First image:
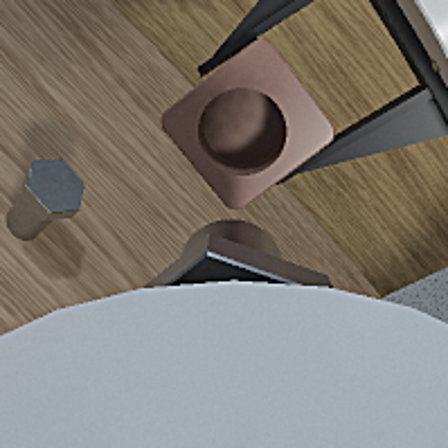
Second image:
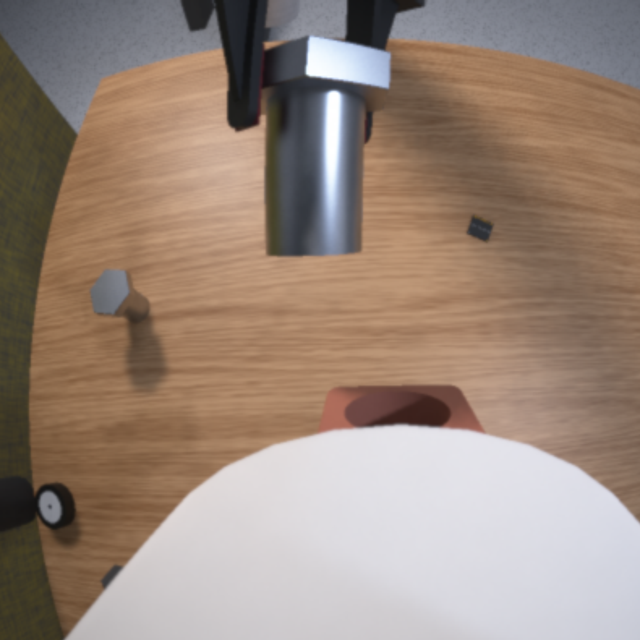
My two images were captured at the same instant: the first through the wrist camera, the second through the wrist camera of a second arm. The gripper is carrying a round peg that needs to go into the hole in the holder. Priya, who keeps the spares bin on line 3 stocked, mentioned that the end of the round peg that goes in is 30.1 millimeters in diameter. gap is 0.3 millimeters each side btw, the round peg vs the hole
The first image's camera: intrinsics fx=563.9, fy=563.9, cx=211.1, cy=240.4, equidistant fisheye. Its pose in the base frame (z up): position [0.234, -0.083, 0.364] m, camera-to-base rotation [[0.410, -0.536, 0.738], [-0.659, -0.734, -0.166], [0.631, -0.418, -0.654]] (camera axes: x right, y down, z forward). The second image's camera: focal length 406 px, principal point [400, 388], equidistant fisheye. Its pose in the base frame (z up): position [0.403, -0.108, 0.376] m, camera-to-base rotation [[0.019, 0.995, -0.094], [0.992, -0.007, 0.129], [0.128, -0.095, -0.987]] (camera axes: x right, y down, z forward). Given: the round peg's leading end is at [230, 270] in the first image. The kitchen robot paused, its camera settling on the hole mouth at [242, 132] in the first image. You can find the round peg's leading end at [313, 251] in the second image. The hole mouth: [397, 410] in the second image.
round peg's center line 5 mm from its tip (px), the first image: [230, 276]
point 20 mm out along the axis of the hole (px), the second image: [398, 342]
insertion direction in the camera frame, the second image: [-0.01, 0.93, 0.37]
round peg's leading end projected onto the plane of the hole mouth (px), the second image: [319, 383]
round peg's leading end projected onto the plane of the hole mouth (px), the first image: [234, 226]

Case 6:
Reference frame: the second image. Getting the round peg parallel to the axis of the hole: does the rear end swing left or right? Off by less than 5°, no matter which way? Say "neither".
neither

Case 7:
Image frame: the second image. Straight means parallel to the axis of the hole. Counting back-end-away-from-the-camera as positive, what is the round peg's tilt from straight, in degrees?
-2.8 degrees

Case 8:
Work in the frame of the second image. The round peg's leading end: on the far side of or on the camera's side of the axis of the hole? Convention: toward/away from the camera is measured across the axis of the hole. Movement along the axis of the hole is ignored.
far side

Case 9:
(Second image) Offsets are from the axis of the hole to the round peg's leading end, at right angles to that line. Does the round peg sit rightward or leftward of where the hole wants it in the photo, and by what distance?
Leftward, 23.8 mm

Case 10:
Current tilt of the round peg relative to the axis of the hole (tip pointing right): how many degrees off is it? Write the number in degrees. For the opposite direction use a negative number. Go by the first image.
-1.6
